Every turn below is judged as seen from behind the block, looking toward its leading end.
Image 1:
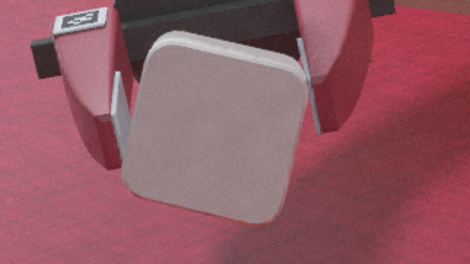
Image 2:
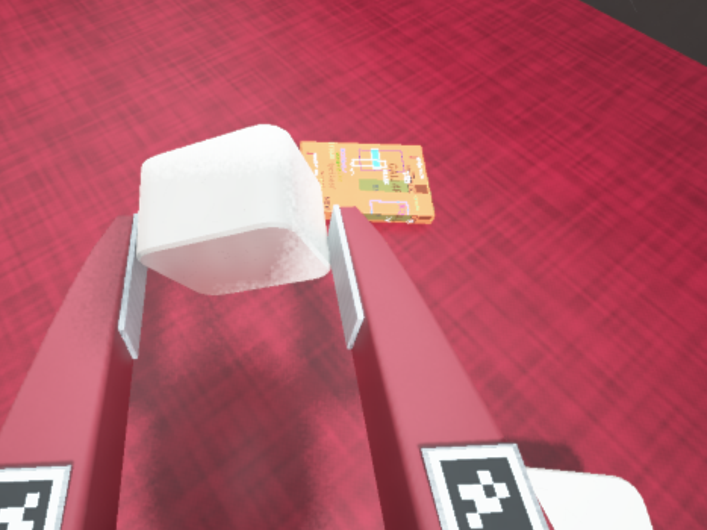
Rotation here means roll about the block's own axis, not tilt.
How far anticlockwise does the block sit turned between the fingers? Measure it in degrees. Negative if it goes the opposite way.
24
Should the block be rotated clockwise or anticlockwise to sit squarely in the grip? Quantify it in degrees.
clockwise, 24°
